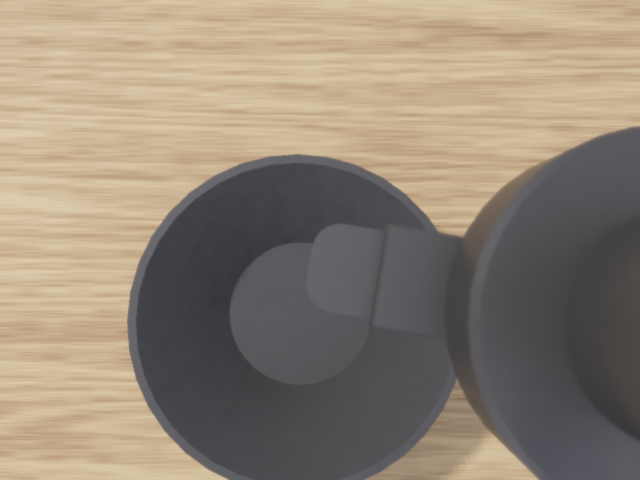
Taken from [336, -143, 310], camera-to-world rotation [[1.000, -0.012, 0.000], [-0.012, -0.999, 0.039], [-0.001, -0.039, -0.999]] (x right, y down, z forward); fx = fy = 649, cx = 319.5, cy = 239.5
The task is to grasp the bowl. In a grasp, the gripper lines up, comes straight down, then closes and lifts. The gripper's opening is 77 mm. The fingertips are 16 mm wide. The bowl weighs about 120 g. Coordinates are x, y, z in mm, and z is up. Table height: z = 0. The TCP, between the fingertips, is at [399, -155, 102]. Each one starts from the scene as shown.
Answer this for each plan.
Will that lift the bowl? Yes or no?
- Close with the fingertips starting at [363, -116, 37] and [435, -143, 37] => No
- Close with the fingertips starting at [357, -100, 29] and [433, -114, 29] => No
